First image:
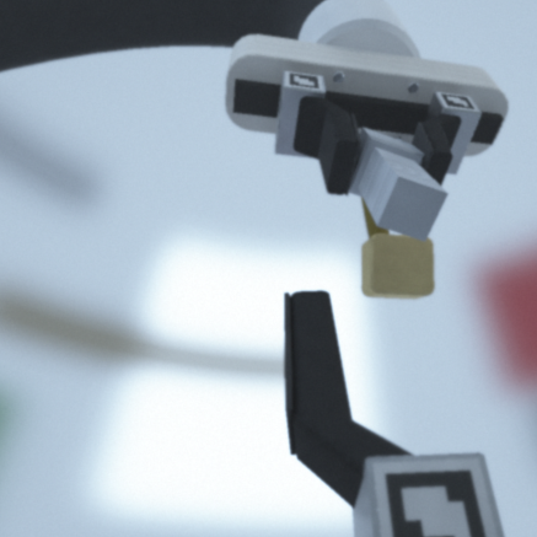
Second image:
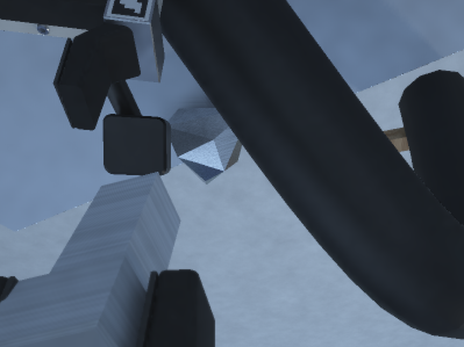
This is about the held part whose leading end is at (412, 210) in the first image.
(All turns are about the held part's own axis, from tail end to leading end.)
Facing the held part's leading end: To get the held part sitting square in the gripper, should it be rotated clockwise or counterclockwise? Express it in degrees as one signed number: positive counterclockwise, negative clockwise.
12

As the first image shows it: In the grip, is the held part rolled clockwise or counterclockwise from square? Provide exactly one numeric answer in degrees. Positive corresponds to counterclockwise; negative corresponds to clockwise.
-12

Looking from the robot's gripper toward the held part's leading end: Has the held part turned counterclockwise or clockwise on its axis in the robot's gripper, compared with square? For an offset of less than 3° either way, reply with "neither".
Counterclockwise

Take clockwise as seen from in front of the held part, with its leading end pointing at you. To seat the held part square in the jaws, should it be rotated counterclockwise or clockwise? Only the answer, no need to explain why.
Counterclockwise
